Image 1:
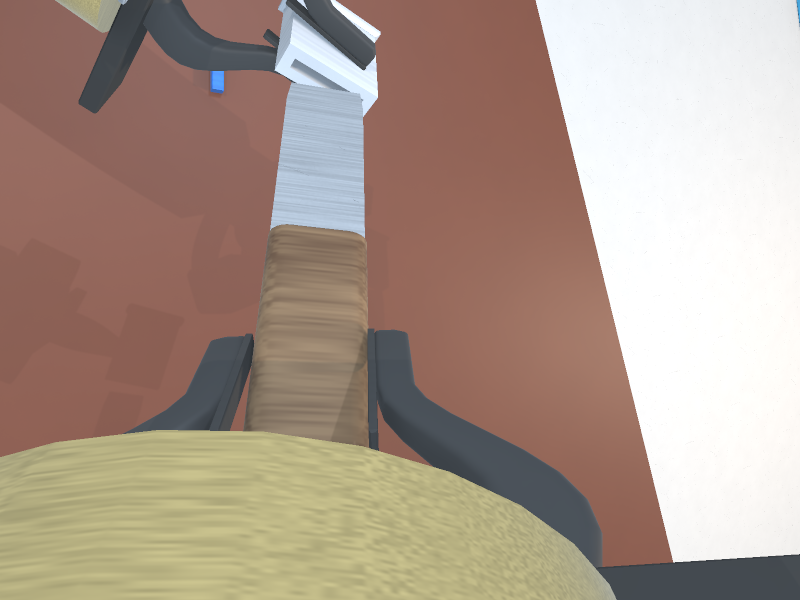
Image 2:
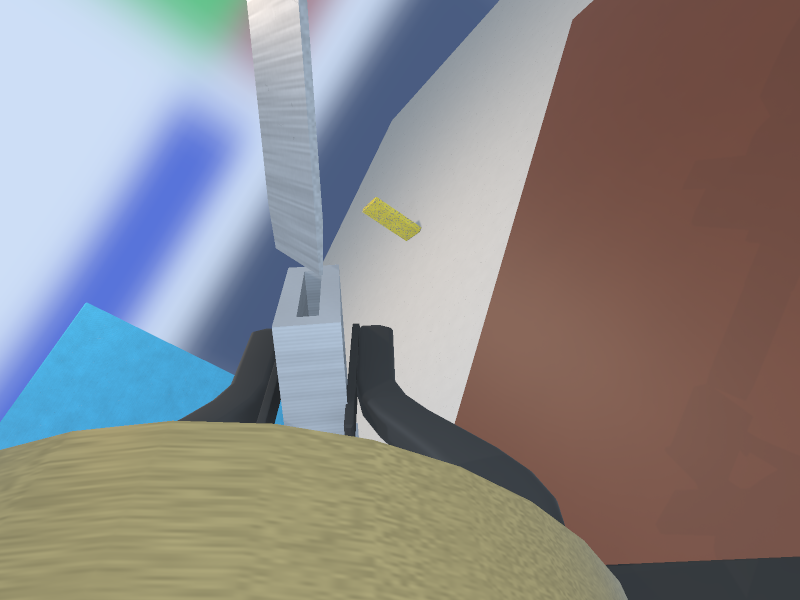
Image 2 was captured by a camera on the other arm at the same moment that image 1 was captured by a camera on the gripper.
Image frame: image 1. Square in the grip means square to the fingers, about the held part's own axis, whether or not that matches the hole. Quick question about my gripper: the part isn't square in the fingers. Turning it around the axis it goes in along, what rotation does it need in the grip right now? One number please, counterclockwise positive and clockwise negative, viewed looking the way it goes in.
11.5°
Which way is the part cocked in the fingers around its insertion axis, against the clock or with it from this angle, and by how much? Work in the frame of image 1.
With the clock, 11.5°
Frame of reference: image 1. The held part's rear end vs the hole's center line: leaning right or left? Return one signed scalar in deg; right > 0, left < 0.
-0.3
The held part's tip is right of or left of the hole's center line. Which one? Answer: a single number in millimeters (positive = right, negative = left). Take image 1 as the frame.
0
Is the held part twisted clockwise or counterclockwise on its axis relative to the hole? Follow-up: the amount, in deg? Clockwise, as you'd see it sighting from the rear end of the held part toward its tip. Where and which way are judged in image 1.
counterclockwise, 24.1°
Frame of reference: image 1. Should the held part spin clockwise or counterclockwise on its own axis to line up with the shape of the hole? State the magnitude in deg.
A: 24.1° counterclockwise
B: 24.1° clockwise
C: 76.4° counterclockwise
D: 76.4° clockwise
B
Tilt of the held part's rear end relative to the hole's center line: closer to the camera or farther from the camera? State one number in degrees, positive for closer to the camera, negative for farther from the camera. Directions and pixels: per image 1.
-0.7
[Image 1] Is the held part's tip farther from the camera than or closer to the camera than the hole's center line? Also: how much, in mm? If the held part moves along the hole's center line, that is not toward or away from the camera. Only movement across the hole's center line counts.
closer, 2 mm
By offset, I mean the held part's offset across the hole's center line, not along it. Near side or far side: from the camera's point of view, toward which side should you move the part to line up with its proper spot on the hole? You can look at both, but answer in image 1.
Far side
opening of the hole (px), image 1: (327, 84)
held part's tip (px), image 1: (326, 89)
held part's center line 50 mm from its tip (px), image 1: (319, 211)
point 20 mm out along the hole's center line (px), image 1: (326, 124)
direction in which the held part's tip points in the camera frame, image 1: [-0.05, -0.81, 0.58]
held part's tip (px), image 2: (297, 260)
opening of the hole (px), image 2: (310, 290)
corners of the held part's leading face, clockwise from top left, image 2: (276, 248), (279, 248), (322, 274), (318, 275)
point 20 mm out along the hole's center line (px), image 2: (299, 170)
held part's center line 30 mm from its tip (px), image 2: (279, 59)
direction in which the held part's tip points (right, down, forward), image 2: [0.02, 0.94, 0.34]
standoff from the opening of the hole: 6 mm
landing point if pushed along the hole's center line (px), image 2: (300, 294)
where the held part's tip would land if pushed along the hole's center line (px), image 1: (326, 77)
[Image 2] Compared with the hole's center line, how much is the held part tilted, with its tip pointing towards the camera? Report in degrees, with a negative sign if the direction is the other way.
0.0
